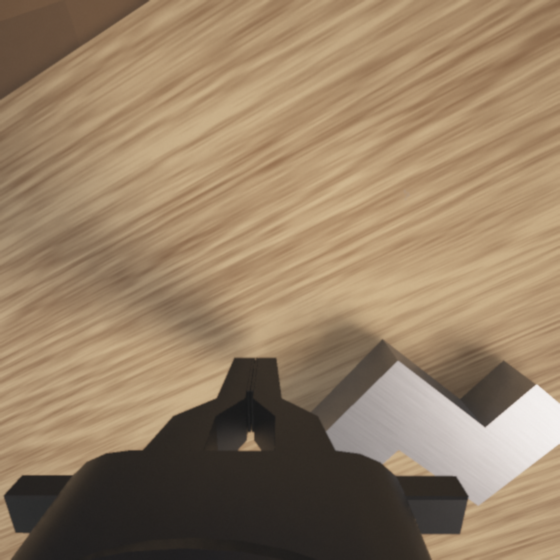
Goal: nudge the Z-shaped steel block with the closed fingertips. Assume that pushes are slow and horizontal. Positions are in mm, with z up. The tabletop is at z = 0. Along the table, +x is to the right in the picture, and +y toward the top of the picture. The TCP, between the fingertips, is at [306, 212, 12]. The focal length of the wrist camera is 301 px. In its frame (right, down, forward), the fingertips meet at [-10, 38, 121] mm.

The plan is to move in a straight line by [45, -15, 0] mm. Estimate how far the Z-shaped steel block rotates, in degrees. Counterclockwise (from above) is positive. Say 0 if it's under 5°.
0
